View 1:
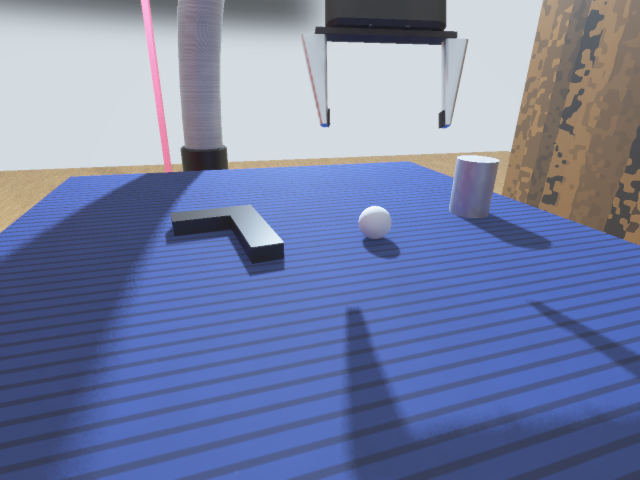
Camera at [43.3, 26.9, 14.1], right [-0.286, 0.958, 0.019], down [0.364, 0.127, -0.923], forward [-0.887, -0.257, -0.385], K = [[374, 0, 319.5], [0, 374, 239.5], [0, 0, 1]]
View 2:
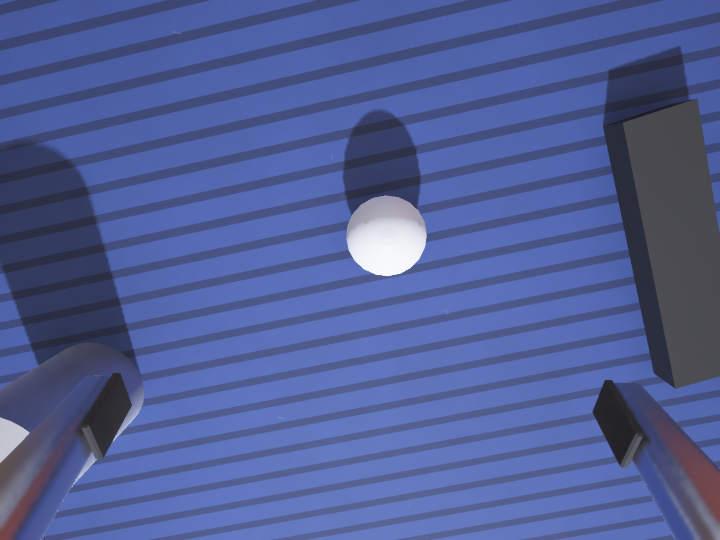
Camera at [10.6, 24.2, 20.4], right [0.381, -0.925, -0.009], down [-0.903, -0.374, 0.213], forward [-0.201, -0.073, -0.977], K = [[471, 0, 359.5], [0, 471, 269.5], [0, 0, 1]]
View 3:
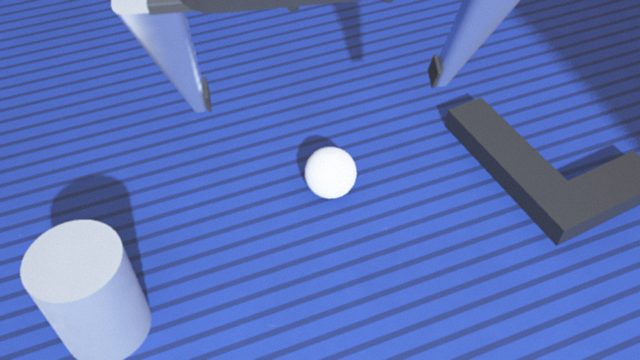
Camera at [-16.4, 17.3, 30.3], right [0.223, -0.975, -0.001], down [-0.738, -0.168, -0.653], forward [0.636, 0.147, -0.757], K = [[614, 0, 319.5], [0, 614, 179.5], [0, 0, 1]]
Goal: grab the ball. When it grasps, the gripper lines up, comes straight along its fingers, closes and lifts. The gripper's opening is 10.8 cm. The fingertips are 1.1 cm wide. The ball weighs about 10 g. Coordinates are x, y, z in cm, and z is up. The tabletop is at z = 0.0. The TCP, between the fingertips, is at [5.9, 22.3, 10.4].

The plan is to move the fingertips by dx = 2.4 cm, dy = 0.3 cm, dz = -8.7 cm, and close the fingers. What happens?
It's held firmly, and lifts cleanly.

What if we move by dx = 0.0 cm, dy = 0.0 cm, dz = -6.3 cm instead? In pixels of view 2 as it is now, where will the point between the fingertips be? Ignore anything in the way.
[362, 310]

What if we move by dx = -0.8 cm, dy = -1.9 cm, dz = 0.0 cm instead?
[421, 450]

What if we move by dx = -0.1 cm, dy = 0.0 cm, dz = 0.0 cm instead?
[359, 396]

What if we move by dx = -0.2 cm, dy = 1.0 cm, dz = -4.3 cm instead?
[332, 322]
